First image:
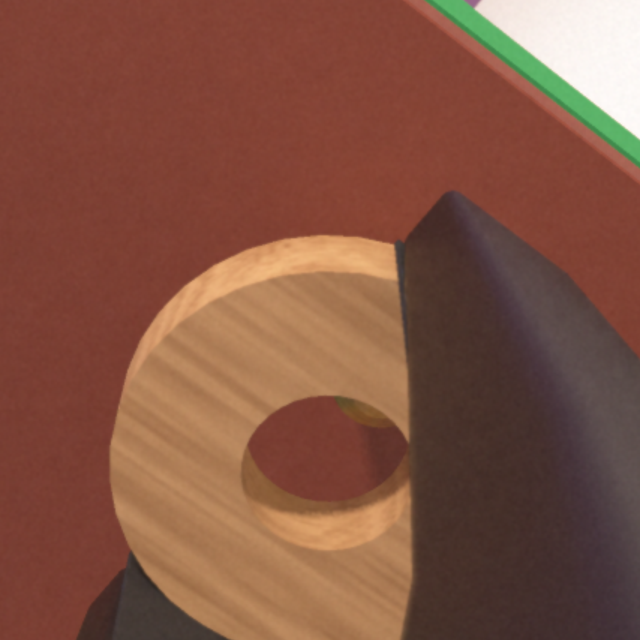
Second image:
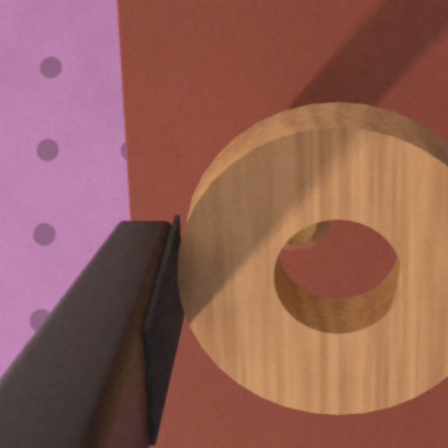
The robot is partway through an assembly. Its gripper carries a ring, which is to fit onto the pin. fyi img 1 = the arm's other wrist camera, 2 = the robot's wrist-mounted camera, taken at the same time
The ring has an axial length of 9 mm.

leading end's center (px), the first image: (327, 428)
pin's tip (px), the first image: (382, 391)
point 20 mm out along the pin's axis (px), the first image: (390, 491)
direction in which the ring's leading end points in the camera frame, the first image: [0.02, -0.36, 0.93]
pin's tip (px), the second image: (293, 224)
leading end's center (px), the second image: (337, 244)
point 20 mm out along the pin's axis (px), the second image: (288, 297)
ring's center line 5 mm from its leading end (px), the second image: (337, 262)
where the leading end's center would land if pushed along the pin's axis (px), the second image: (337, 239)
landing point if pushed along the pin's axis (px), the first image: (327, 421)
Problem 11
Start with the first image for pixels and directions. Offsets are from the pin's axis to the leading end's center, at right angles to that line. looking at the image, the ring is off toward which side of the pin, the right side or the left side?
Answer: the left side
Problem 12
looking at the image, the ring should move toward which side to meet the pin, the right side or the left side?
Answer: the right side
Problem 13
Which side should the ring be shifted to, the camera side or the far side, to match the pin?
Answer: The camera side, 3.0 mm.
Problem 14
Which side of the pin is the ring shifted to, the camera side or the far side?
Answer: The far side, 3.0 mm.
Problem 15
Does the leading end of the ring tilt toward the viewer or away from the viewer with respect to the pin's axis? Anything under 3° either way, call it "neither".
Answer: neither
